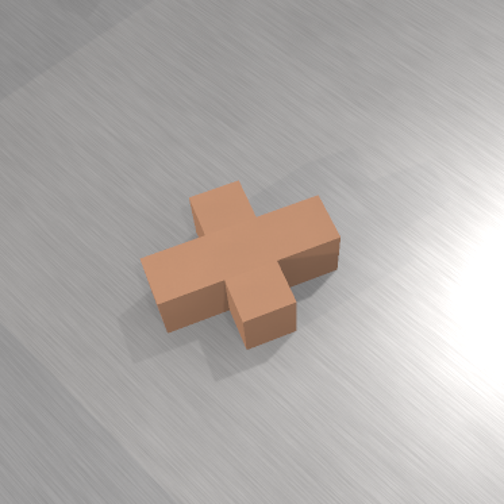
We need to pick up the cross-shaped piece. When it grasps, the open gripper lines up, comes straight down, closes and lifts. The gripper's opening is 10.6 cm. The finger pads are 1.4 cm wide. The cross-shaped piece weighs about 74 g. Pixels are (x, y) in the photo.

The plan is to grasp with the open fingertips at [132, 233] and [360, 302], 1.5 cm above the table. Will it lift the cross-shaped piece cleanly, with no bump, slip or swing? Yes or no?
Yes
